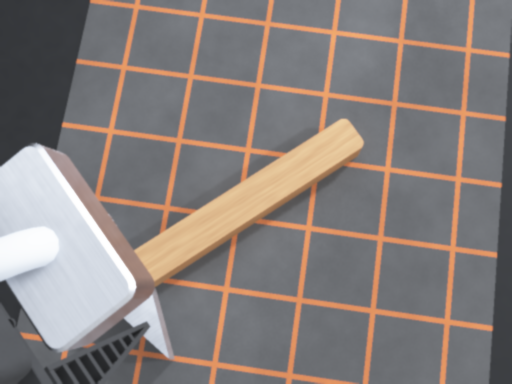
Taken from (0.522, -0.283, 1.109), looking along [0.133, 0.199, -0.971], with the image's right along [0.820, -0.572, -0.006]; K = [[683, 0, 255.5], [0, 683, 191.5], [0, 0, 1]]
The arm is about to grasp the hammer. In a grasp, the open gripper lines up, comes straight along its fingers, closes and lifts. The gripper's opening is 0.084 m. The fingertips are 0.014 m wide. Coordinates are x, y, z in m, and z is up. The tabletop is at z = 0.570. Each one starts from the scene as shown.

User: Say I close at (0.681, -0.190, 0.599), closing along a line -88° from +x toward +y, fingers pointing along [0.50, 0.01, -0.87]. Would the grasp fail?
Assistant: Yes

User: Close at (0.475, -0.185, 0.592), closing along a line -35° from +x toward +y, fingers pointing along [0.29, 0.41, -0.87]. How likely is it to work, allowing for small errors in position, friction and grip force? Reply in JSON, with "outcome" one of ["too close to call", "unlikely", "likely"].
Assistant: {"outcome": "too close to call"}

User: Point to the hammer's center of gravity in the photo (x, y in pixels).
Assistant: (134, 268)
